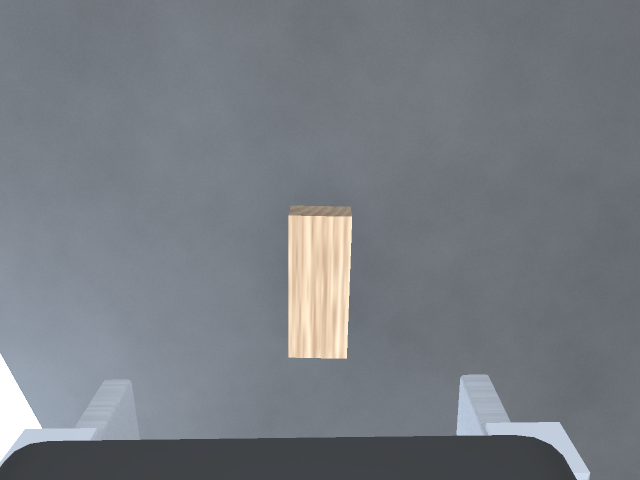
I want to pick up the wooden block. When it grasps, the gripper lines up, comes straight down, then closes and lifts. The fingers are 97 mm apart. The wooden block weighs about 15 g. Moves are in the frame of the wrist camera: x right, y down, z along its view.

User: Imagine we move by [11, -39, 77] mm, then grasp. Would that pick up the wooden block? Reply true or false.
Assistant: true
